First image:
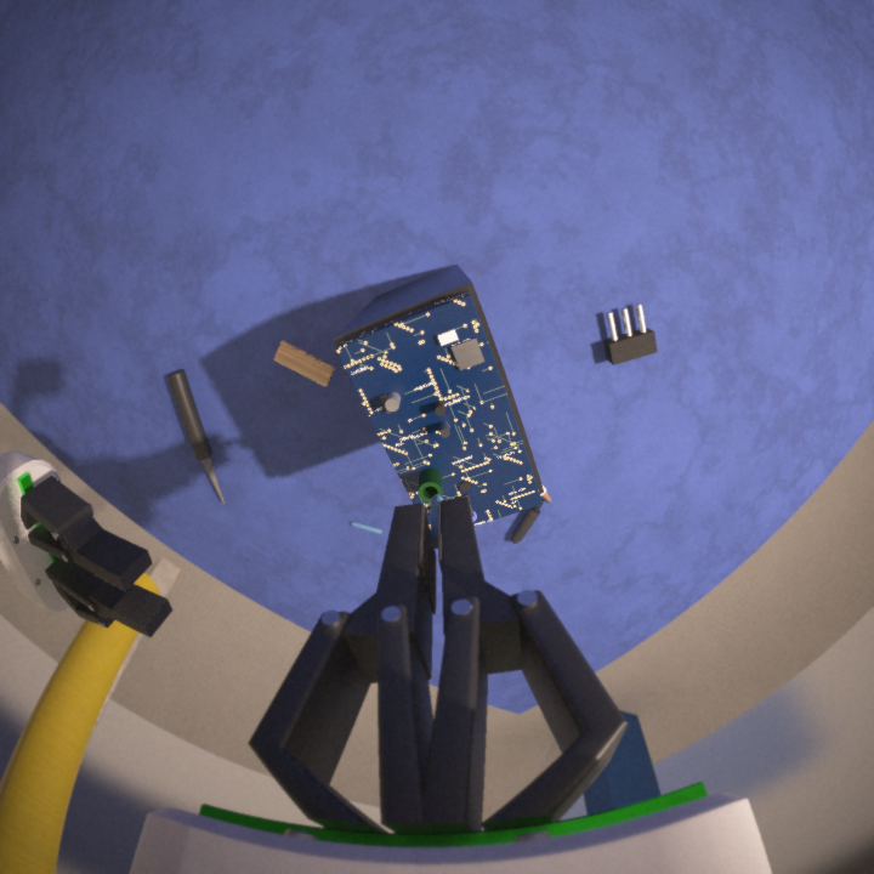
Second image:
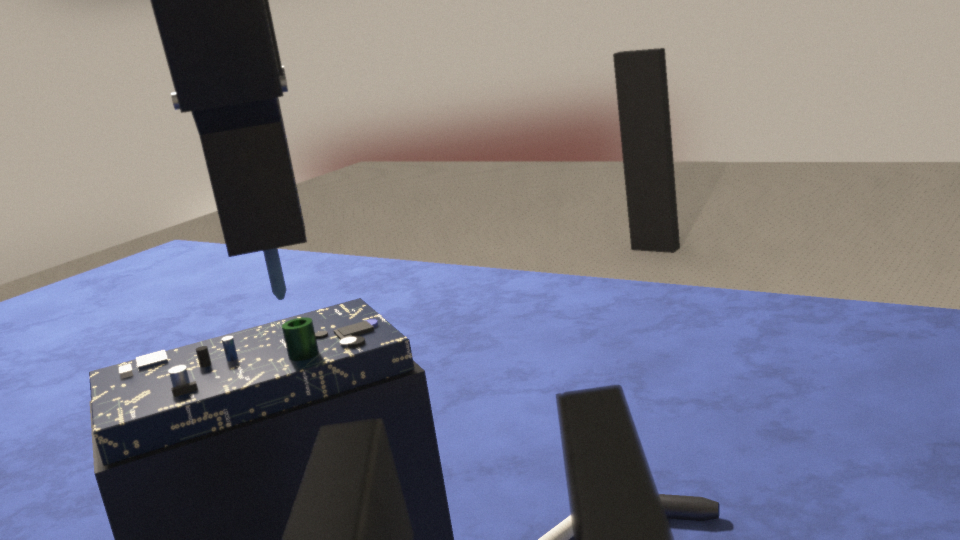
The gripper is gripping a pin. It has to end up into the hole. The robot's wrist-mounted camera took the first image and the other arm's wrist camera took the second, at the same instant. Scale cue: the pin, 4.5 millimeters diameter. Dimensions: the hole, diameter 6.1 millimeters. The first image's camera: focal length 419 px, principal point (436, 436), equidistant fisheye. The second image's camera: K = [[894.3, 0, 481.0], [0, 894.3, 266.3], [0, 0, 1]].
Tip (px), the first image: (436, 496)
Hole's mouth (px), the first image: (430, 492)
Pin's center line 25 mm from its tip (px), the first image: (436, 539)
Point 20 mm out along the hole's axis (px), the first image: (429, 524)
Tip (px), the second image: (281, 299)
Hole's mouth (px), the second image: (296, 323)
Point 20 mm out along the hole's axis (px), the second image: (284, 263)
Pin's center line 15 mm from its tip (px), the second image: (271, 254)
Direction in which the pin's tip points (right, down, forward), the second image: [0.14, 0.94, 0.30]
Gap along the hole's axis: 8 mm
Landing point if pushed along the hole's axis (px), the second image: (286, 322)
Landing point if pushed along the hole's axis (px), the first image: (436, 484)
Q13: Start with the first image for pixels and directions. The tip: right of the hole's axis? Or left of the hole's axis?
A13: Right
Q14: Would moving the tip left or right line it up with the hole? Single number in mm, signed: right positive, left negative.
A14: -3
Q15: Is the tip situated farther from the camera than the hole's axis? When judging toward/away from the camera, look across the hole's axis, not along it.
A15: No
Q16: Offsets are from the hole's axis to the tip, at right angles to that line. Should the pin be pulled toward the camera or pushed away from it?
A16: pushed
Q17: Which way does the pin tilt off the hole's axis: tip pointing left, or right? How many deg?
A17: 0°
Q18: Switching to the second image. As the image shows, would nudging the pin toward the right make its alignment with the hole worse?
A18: No
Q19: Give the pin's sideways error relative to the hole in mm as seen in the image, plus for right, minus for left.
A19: -3 mm
